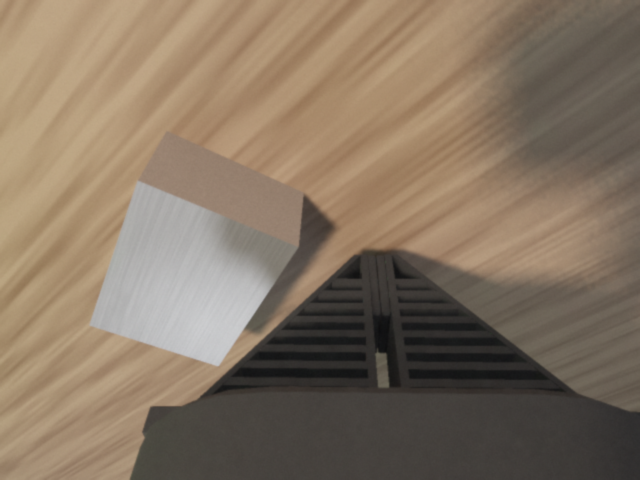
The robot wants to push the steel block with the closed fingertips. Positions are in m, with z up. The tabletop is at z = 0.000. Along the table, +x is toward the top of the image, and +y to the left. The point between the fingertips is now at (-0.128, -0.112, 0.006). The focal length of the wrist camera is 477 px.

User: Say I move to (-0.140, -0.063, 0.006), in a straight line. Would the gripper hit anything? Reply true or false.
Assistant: true

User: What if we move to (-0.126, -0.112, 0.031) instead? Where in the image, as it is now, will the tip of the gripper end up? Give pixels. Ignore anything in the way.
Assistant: (382, 346)
